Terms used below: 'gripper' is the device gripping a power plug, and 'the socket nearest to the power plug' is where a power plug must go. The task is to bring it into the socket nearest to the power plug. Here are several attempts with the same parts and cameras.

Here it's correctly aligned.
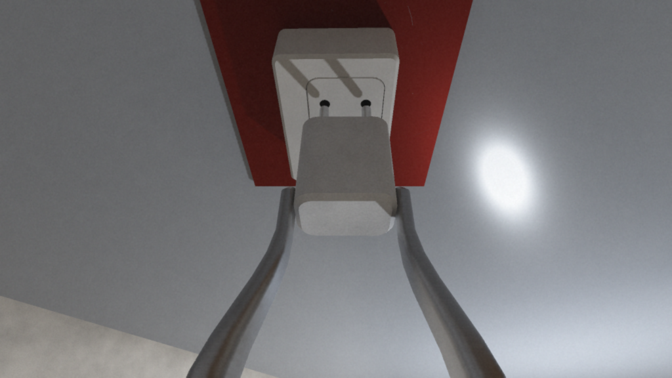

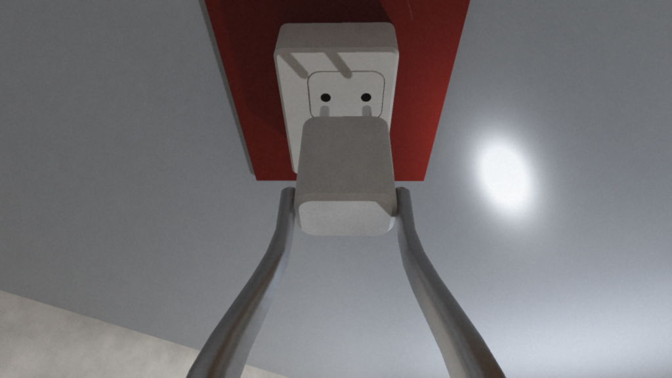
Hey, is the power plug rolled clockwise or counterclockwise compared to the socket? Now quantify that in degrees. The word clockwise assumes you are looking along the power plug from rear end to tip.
0°
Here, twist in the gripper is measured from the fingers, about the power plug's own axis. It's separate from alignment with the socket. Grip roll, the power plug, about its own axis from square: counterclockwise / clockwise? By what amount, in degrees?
0°
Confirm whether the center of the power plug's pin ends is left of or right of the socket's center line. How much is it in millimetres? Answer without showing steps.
0 mm
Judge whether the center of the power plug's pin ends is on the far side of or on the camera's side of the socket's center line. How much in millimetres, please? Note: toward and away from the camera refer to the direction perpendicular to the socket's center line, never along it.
0 mm
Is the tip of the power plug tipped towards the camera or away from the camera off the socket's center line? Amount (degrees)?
0°
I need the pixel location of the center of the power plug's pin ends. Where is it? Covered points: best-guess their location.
(345, 108)
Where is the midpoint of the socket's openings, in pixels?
(345, 97)

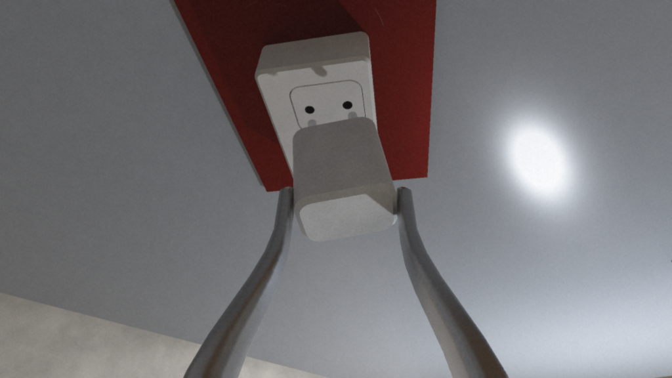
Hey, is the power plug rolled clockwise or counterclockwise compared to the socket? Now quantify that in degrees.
0°
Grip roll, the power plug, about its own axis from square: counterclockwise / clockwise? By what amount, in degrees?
Counterclockwise, 8°
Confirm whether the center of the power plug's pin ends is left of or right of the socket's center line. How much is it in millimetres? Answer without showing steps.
Right, 2 mm
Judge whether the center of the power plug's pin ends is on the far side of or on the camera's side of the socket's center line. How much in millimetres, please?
Camera's side, 3 mm
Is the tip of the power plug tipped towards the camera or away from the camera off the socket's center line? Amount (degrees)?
Away, 6°
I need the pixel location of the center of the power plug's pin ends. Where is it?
(332, 118)
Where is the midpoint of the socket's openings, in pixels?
(328, 107)

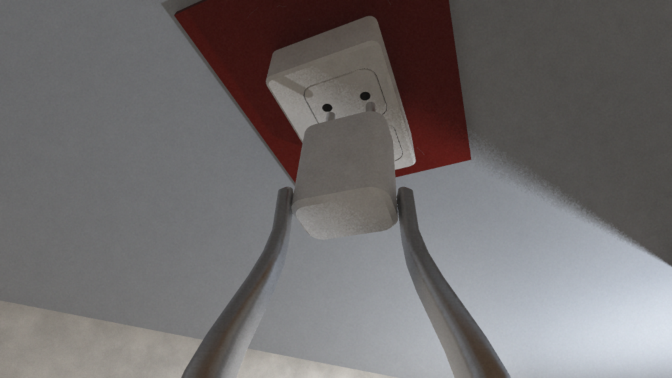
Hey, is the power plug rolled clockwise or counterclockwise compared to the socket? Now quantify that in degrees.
Clockwise, 1°
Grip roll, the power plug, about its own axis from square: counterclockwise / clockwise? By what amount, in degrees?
Counterclockwise, 19°
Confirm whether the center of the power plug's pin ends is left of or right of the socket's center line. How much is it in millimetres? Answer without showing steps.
Right, 2 mm
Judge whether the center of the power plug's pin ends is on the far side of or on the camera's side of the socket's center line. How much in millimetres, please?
Camera's side, 1 mm
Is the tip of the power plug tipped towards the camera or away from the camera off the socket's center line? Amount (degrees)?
Away, 1°
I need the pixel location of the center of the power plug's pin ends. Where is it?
(350, 110)
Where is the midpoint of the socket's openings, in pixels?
(345, 102)

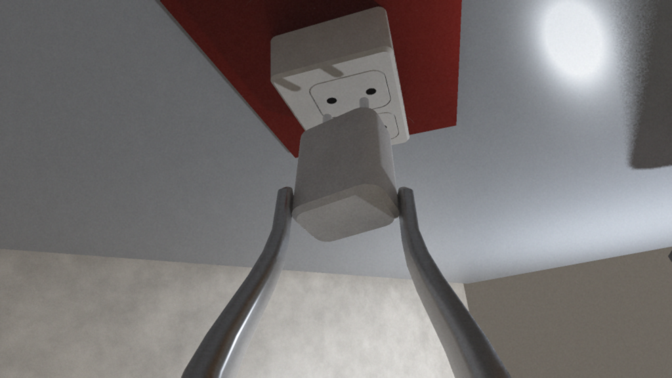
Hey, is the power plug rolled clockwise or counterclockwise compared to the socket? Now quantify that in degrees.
Counterclockwise, 13°
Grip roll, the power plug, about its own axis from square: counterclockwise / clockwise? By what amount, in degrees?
Counterclockwise, 28°
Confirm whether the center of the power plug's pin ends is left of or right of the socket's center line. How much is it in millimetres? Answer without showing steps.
Left, 3 mm
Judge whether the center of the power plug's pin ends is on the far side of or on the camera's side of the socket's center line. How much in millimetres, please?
Camera's side, 2 mm
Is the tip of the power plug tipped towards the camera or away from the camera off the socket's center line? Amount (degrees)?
Away, 17°
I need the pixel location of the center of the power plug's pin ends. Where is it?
(345, 108)
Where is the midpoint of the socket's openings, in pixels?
(351, 96)

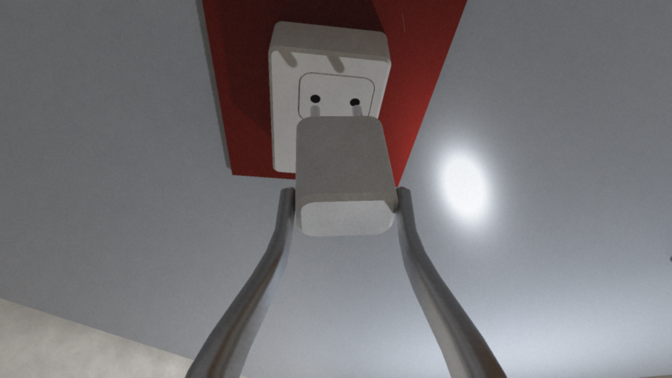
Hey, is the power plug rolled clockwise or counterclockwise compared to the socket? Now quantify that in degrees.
Counterclockwise, 4°
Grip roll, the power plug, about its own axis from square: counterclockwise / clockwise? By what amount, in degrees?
Clockwise, 3°
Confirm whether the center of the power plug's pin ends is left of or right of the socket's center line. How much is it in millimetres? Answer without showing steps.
0 mm
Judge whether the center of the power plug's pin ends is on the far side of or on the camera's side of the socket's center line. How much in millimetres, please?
Camera's side, 3 mm
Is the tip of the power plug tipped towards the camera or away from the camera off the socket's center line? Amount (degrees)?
0°
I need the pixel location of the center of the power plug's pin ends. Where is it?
(335, 108)
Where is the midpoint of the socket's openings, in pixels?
(335, 100)

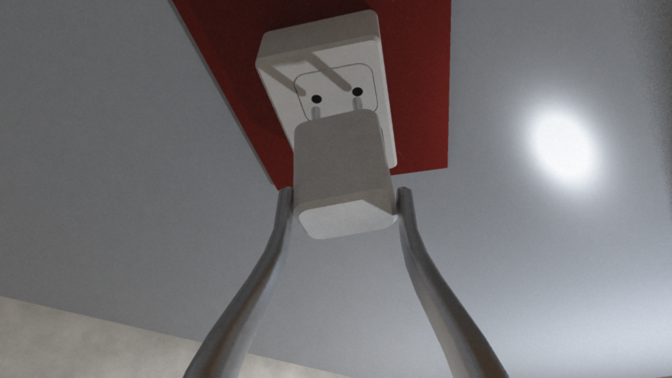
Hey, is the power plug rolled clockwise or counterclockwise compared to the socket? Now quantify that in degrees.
Counterclockwise, 1°
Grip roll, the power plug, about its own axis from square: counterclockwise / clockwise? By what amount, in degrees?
Counterclockwise, 12°
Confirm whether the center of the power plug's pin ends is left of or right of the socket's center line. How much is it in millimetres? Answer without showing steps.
0 mm
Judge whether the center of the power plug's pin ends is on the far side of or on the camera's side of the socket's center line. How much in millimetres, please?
Far side, 2 mm
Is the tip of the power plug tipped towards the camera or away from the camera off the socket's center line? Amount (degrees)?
Towards, 2°
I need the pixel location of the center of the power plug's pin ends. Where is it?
(336, 104)
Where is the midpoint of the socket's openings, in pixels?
(336, 95)

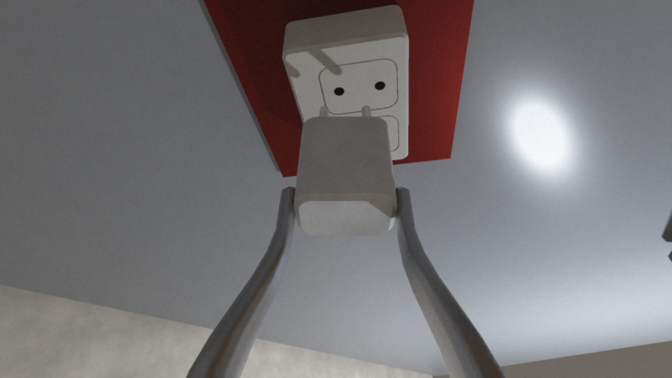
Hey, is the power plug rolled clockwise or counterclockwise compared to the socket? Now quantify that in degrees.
Clockwise, 8°
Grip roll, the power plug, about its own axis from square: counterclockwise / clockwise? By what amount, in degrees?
0°
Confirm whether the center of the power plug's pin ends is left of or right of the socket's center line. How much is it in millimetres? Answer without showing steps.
Left, 7 mm
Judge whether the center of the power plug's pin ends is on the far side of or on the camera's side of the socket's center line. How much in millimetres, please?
Far side, 3 mm
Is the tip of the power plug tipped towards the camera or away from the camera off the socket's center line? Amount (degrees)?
Away, 4°
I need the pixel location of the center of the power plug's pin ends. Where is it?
(345, 108)
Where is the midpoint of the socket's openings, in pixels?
(359, 88)
